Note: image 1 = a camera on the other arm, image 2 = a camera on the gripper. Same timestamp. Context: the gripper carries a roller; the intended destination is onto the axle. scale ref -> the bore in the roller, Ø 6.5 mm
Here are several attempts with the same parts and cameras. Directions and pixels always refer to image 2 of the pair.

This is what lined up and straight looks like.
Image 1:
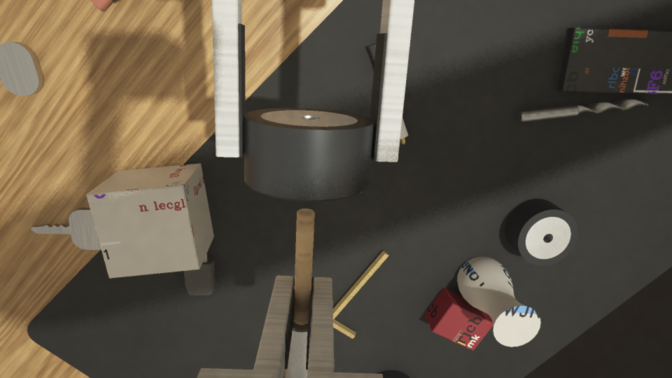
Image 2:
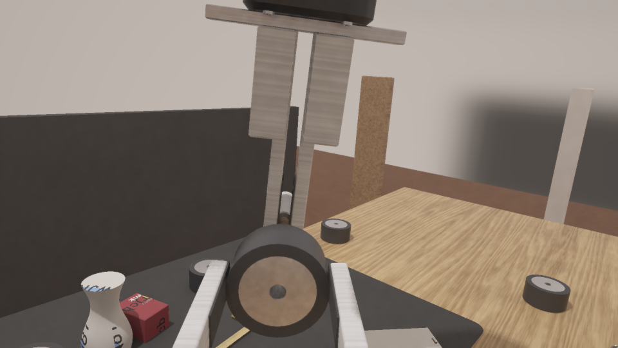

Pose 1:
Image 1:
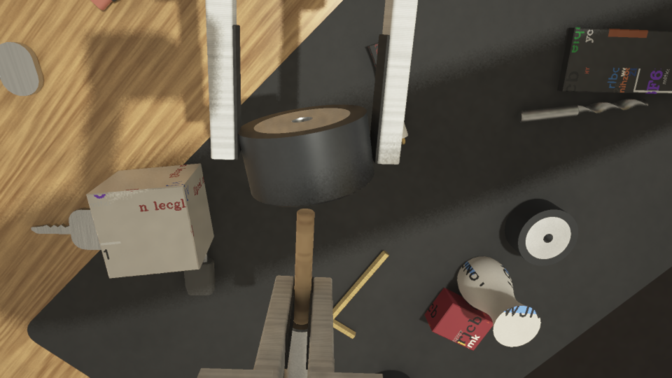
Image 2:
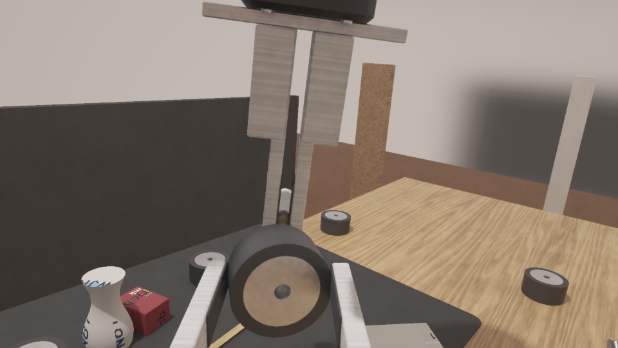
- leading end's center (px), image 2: [274, 266]
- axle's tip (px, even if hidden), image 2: [279, 256]
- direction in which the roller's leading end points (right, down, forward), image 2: [-0.23, -0.25, 0.94]

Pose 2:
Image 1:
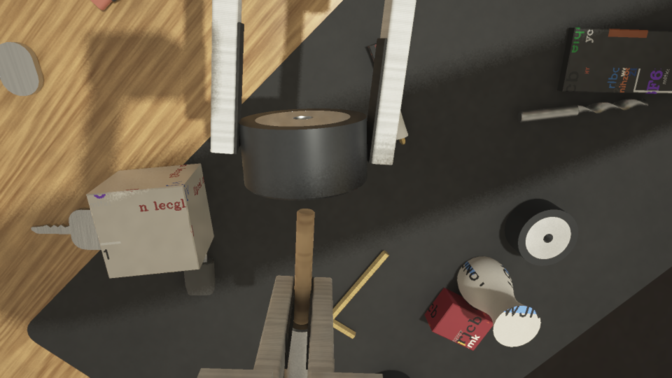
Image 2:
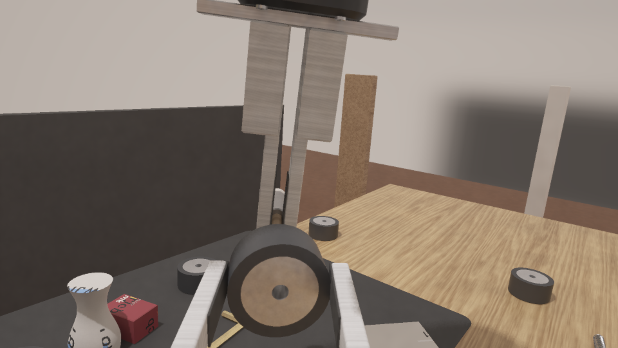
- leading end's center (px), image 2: [276, 266]
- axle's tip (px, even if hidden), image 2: [275, 252]
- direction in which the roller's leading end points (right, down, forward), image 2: [-0.16, -0.26, 0.95]
